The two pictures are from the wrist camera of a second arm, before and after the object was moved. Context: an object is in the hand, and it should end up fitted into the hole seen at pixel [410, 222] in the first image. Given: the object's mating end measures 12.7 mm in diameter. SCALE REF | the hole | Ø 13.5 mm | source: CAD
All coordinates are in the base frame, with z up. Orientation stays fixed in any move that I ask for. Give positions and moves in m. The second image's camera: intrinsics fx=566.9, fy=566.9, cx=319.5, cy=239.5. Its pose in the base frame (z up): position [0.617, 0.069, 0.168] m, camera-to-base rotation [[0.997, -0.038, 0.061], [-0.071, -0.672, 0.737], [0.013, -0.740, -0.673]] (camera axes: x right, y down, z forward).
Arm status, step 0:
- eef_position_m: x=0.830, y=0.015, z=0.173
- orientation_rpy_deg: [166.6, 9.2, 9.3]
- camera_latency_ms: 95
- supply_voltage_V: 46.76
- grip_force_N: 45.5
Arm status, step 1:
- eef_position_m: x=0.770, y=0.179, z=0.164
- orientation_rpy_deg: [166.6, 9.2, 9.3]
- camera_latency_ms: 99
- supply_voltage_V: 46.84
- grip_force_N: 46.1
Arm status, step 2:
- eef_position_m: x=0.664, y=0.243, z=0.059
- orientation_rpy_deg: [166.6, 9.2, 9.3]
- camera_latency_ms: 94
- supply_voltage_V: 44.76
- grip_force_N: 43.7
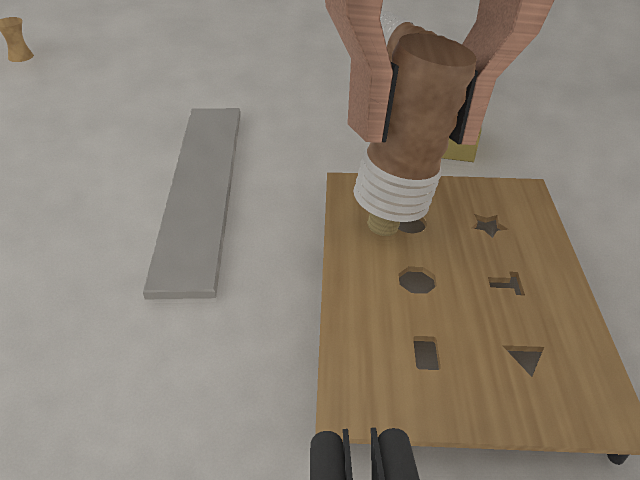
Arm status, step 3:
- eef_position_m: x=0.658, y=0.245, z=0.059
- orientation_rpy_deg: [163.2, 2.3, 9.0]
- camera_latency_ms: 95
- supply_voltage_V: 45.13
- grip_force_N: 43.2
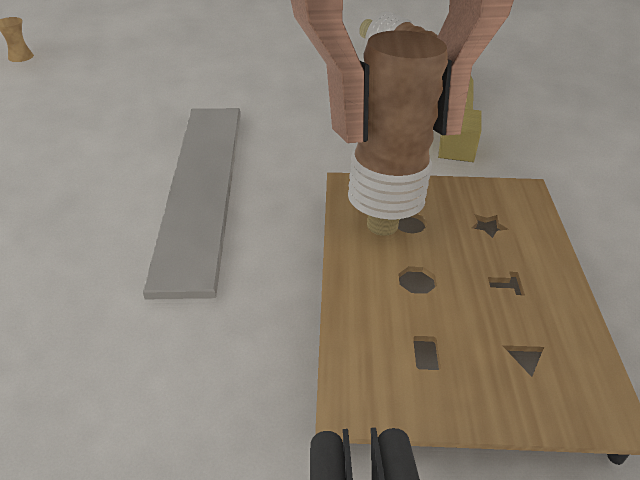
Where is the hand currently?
x=0.658, y=0.245, z=0.059
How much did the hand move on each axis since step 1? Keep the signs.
x=-0.112, y=0.066, z=-0.105
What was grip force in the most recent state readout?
43.2 N
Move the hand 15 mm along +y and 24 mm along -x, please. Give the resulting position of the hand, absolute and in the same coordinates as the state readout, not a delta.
x=0.634, y=0.260, z=0.059
